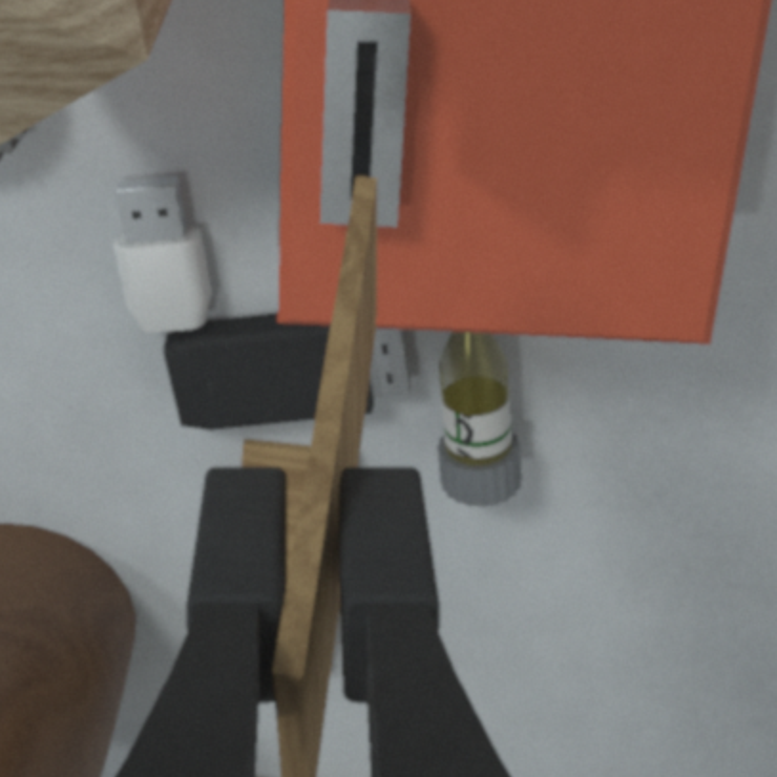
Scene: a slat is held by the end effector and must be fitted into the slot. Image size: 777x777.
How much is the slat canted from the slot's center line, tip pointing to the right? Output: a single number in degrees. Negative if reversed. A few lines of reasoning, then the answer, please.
Tip at (366, 253)
50 mm back along its center line: (315, 602)
If it were straight, that would be at (360, 517)
The difference has a component of 43.0 px to the left
At about 10.51 px/mm, that's 43.0 / 10.51 = 4.1 mm
Its rear end leans asin(4.1 / 50) = 5° that way, so its tip points to the right
=> +5

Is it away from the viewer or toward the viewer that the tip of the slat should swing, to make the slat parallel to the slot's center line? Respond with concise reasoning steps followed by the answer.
If it were straight, the slat would be seen about 29° from end-on
It's seen about 43° from end-on
Its rear end leans 43 - 29 = 14° away from the viewer, so its tip points toward the viewer
=> away

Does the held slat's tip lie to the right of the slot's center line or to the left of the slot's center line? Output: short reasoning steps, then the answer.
Tip at (366, 253), slot at (363, 122)
Gap along the axis ≈ 38.0 mm
Pushed straight in, it lands at (370, 131)
Its miss has a component of 6.9 px to the right
Scale that way ≈ 6.62 px/mm
Offset = 6.9 / 6.62 = 1.0 mm
=> right

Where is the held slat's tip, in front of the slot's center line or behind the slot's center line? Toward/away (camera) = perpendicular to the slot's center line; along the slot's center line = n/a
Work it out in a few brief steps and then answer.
Tip at (366, 253), slot at (363, 122)
Gap along the axis ≈ 38.0 mm
Pushed straight in, it lands at (370, 131)
Its miss has a component of 8.5 px away from the viewer
Scale that way ≈ 6.06 px/mm
Offset = 8.5 / 6.06 = 1.4 mm
=> behind

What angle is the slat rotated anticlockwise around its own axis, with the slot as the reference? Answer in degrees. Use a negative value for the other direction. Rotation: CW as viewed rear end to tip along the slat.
+2

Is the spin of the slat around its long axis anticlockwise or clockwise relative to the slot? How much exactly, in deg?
2° anticlockwise
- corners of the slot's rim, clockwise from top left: (356, 40), (378, 41), (369, 200), (349, 199)
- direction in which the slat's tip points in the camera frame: [0.13, -0.62, 0.77]
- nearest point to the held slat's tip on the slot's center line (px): (359, 243)
